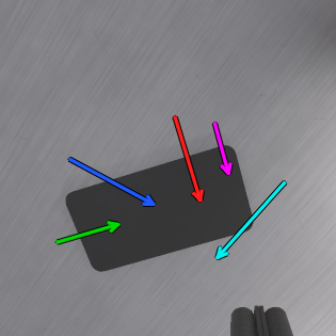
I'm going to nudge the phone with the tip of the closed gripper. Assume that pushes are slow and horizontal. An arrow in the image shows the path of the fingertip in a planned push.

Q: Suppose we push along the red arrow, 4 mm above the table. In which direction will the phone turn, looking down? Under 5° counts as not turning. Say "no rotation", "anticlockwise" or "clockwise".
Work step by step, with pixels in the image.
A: The push goes from (175, 117) to (200, 200).
In the image, it goes mostly down.
The center of mass is at (161, 211).
The push's line passes right of the center of mass.
Pushing down, right of the center of mass, turns it clockwise.
Answer: clockwise
